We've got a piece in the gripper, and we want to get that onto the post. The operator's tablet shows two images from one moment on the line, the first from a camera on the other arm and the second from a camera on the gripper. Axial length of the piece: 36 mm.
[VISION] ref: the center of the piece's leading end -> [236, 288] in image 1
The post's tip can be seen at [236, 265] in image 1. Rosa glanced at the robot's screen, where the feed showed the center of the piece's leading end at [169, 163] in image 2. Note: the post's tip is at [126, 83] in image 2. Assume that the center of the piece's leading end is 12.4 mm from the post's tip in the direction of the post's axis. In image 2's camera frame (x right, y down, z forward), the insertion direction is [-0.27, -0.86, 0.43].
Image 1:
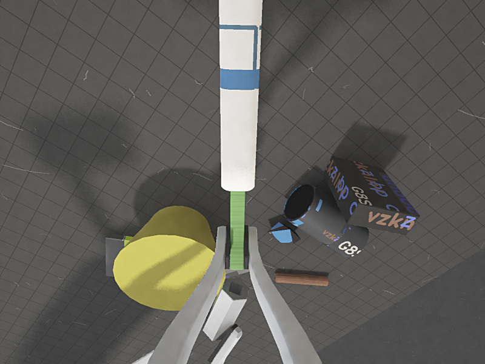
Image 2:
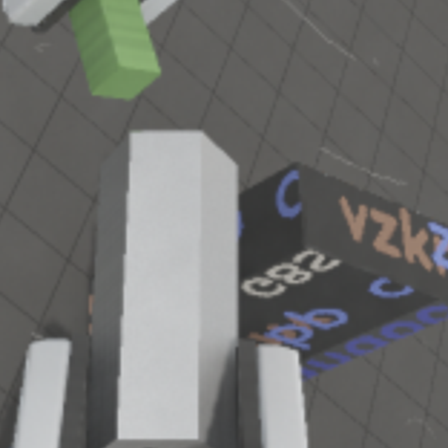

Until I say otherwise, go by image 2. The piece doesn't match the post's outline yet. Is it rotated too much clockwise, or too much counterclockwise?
It's rotated too much counterclockwise.

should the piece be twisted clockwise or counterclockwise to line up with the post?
clockwise

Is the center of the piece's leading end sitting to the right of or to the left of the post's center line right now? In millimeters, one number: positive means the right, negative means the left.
2.1

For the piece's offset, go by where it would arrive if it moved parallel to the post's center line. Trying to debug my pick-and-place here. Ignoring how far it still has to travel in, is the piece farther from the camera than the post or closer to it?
Closer

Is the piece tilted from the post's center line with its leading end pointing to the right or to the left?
Right

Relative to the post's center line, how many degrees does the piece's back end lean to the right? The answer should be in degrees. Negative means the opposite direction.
-16

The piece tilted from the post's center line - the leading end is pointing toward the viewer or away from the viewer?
Away

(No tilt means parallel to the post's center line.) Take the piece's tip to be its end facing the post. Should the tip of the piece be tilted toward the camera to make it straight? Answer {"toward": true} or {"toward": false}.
{"toward": true}
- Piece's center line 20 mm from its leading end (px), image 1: [224, 312]
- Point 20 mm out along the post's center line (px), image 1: [236, 294]
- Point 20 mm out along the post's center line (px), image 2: [171, 235]
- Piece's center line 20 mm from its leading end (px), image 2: [164, 322]
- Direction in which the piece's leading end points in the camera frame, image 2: [0.02, -0.82, 0.57]
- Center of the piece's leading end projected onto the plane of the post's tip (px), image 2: [140, 69]
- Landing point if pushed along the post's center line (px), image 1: [236, 269]
